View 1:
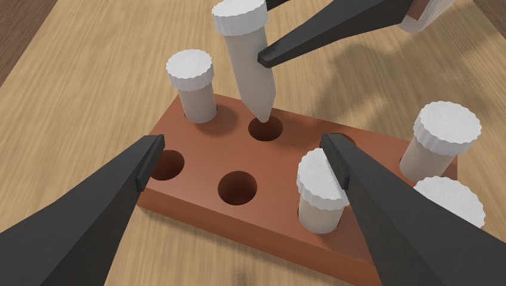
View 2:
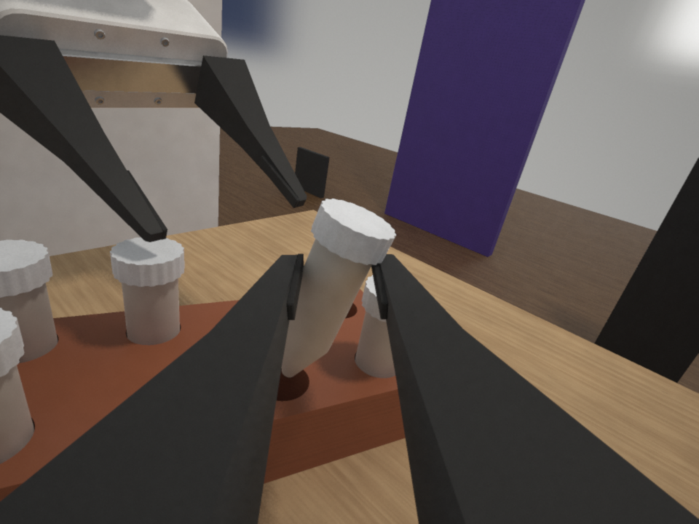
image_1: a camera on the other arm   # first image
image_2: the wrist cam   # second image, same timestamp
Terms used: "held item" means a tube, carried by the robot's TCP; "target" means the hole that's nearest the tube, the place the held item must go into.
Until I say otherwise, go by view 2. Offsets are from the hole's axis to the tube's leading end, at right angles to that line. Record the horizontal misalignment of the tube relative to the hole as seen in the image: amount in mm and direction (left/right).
2 mm right

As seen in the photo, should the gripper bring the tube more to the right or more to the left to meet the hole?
It should bring it more to the left.

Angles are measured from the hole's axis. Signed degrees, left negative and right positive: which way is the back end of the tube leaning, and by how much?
+13°

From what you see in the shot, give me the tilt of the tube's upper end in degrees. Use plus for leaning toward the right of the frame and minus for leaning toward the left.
13°

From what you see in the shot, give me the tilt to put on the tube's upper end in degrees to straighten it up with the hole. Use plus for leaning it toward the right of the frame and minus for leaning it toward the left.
-13°

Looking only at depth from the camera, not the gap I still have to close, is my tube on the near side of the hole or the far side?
It's on the near side.

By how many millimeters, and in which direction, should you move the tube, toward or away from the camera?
1 mm away from the camera
